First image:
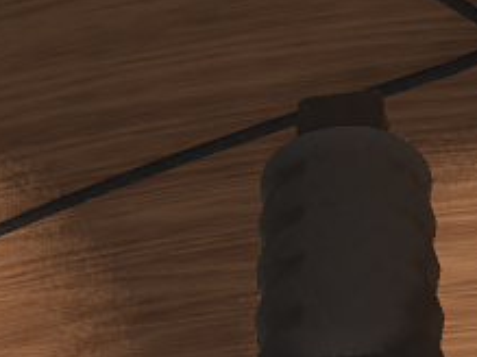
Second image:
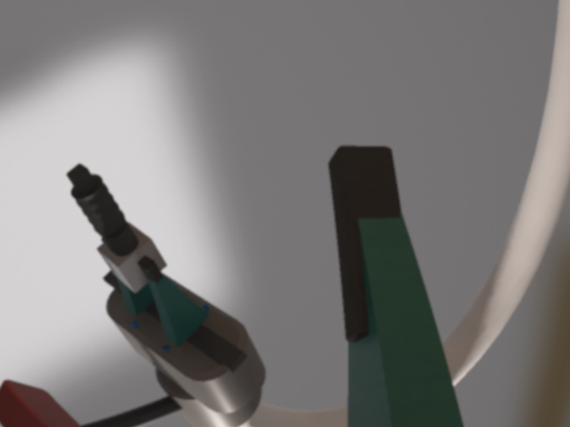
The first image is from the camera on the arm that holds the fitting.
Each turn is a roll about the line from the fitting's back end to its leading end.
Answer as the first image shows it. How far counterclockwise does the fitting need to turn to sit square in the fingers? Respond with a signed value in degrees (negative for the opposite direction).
-5
